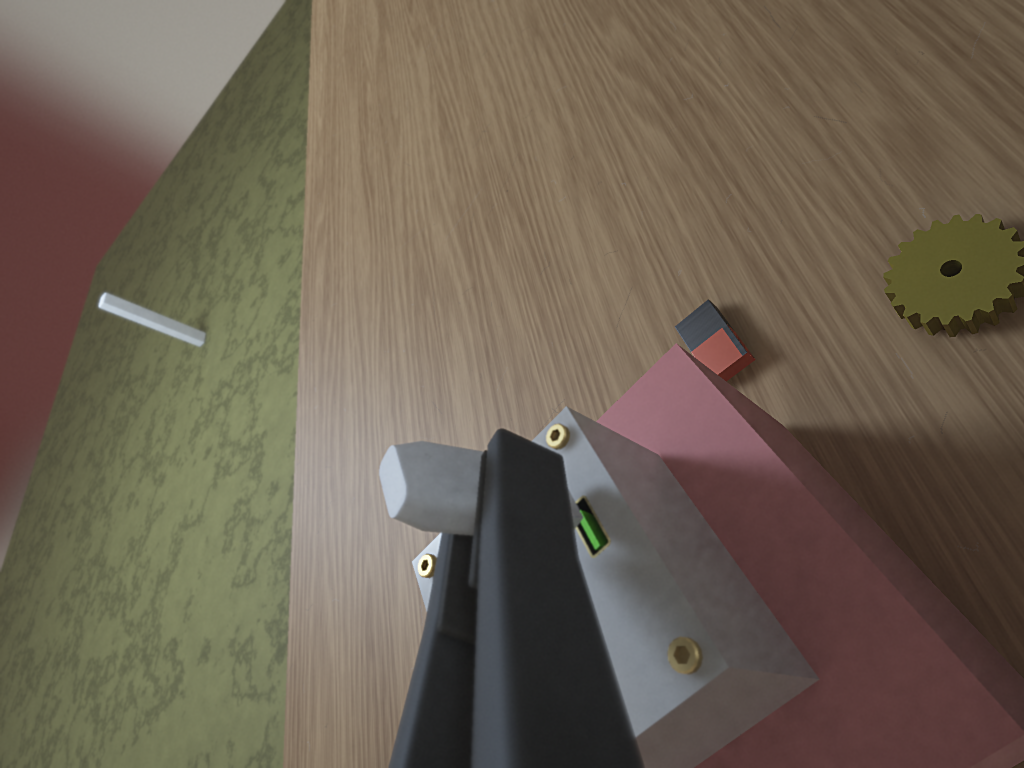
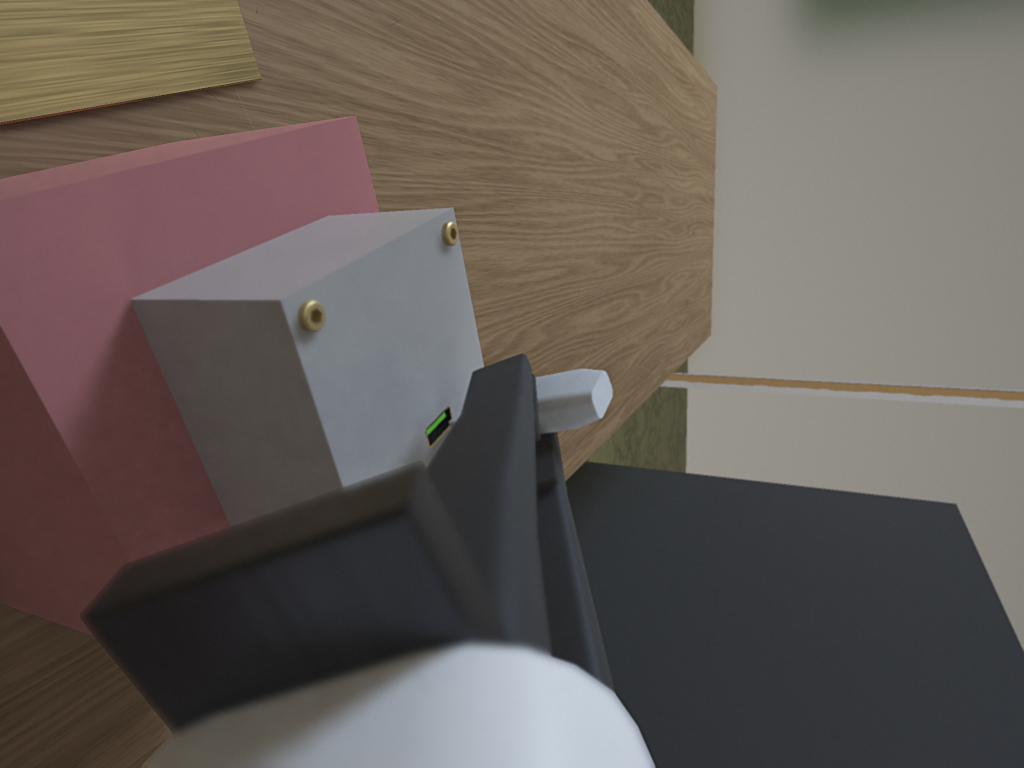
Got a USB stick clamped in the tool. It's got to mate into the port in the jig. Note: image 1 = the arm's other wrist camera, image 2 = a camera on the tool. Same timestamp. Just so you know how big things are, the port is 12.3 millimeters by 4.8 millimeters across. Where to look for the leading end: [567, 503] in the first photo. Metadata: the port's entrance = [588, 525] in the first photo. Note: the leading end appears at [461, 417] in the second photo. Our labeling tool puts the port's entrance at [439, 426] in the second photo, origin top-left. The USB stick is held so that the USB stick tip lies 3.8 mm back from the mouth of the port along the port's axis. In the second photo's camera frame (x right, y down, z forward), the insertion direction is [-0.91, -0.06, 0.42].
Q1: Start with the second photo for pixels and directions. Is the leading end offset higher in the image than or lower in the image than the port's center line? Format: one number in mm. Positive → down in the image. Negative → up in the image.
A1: -3
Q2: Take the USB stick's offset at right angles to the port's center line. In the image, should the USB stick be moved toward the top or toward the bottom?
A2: Bottom
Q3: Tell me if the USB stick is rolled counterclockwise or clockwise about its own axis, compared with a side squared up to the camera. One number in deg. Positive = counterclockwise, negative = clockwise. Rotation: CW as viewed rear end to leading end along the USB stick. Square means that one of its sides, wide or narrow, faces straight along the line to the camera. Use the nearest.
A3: 26.1
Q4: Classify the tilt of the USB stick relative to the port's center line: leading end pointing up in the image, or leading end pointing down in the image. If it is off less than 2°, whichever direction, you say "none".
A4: Down
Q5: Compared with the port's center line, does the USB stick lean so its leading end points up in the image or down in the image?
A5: Down
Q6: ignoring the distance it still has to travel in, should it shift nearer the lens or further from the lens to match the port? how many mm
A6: nearer the lens, 4 mm
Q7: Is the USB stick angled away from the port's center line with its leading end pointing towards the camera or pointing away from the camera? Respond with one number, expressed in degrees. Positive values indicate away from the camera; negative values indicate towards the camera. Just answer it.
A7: 5.7
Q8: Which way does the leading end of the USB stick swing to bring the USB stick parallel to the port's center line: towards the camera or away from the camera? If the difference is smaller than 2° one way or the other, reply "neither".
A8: Towards
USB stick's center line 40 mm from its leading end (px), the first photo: [396, 481]
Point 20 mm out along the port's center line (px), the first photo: [526, 504]
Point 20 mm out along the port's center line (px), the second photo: [508, 433]
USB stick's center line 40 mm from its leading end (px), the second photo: [599, 394]
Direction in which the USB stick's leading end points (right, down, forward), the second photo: [-0.86, 0.17, 0.48]
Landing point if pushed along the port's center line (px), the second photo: [448, 416]
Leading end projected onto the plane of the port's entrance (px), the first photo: [578, 507]
